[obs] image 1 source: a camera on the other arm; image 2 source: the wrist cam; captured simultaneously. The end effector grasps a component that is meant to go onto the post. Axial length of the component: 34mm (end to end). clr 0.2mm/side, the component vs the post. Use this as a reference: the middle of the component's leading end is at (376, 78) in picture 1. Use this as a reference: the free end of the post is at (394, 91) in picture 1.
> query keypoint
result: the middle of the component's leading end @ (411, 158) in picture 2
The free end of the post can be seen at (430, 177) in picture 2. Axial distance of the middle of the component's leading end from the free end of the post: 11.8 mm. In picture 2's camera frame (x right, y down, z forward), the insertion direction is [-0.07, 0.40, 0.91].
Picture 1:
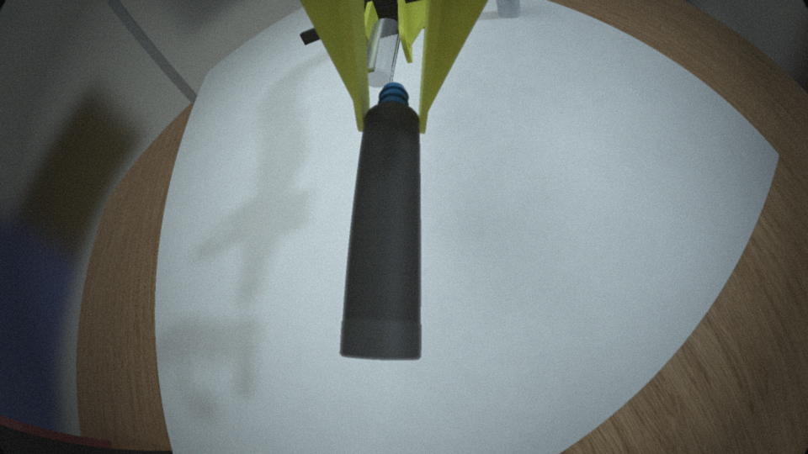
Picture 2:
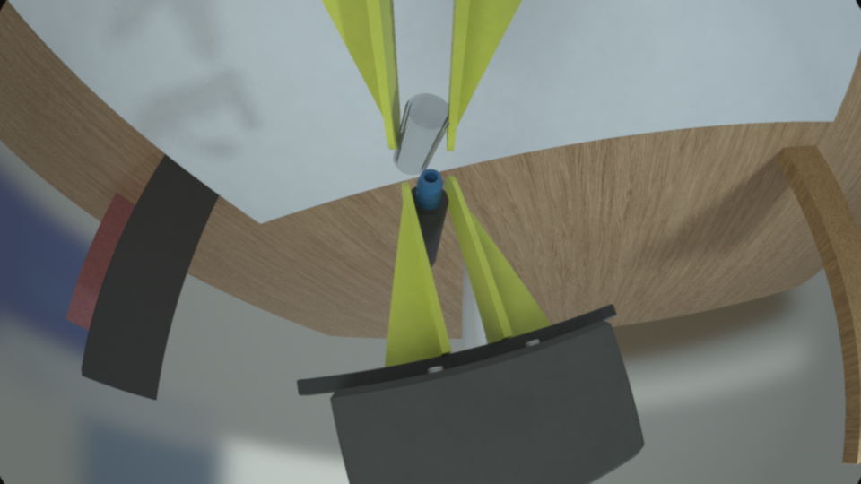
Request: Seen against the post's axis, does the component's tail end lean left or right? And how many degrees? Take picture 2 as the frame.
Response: 9° right
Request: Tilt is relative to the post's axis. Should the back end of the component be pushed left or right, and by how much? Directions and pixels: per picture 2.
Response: Left, 9°
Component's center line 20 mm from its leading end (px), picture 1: (383, 47)
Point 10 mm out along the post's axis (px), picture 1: (395, 77)
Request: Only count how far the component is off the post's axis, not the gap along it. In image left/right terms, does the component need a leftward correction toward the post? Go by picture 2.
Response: No
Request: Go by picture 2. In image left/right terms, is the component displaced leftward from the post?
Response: Yes
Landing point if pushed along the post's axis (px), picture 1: (373, 95)
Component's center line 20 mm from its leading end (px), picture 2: (420, 134)
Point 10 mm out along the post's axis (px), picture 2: (432, 162)
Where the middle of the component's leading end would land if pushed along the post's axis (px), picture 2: (410, 176)
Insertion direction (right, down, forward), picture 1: [-0.02, 0.91, -0.41]
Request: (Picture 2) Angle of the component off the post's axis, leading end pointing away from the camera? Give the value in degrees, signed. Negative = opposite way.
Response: +14
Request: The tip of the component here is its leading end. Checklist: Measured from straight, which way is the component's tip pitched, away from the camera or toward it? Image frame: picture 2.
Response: The tip is pitched 14° away from the camera.
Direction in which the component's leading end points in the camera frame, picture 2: [-0.21, 0.16, 0.96]
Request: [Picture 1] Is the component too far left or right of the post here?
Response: left
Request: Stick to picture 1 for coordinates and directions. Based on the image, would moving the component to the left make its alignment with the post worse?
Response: Yes
